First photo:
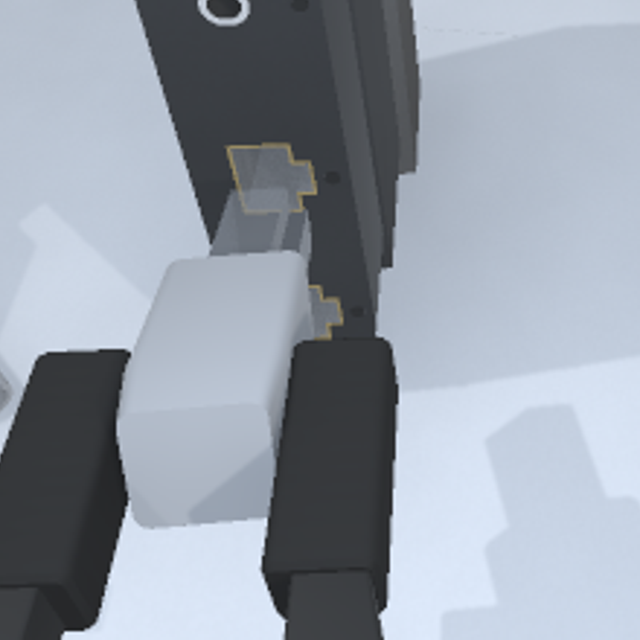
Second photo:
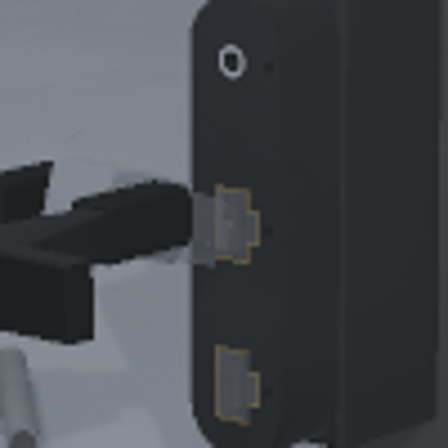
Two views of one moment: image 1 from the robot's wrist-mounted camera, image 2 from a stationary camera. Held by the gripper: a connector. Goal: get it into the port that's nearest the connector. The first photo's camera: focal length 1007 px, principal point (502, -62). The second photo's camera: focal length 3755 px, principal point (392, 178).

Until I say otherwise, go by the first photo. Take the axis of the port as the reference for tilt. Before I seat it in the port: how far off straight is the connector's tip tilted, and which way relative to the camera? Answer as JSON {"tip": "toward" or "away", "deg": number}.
{"tip": "away", "deg": 19}
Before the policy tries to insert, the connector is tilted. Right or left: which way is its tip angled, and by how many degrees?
Right, 3 degrees
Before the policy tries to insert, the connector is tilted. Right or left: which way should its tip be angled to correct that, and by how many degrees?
Left, 3 degrees
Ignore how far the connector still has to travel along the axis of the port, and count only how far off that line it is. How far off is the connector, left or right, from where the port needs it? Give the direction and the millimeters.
1.0 mm right
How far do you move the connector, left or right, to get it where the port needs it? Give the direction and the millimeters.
1.0 mm left
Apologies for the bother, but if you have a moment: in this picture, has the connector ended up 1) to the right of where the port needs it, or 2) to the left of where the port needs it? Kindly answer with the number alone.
1
